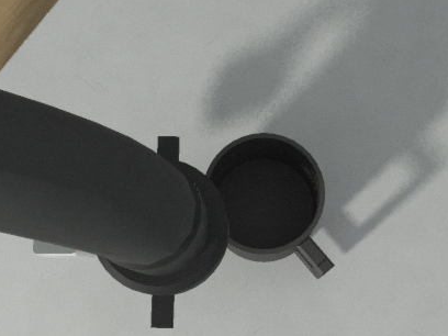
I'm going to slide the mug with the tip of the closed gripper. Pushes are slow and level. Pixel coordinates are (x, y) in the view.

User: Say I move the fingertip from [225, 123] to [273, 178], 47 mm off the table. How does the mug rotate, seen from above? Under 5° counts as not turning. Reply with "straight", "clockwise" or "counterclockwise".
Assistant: clockwise
